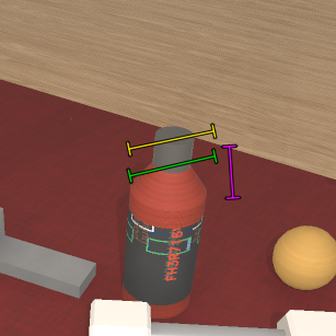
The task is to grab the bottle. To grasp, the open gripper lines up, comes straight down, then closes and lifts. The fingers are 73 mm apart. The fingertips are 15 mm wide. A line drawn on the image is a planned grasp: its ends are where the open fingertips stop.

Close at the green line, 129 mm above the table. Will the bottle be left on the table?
No.
